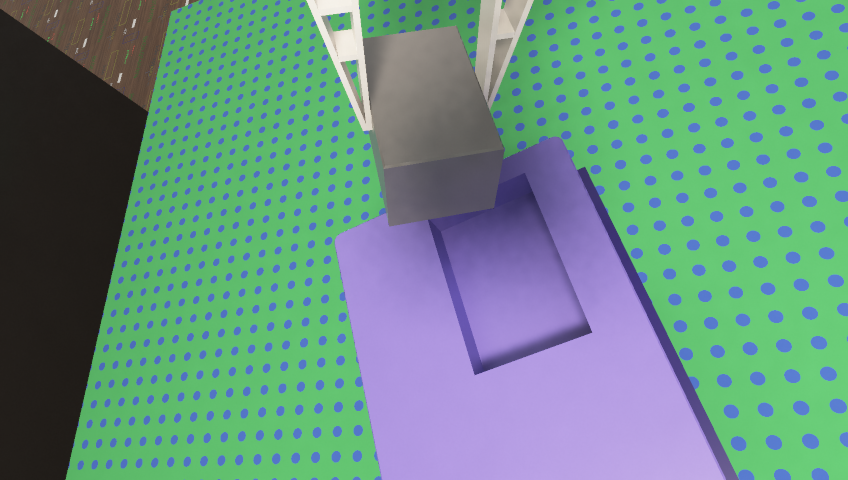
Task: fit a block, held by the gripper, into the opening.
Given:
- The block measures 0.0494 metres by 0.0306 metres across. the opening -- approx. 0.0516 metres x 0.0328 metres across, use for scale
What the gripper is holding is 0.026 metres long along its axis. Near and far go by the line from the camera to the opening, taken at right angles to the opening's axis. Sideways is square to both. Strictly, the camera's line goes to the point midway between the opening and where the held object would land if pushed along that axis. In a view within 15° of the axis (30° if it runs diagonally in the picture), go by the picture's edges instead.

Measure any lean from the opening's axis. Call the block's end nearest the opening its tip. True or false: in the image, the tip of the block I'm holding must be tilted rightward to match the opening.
True
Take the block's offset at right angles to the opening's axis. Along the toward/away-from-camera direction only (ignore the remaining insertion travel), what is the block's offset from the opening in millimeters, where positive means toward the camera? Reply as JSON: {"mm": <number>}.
{"mm": -42.2}
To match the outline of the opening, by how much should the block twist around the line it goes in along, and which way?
Anticlockwise, 2°.
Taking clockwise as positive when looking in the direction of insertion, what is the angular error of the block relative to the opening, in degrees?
2°
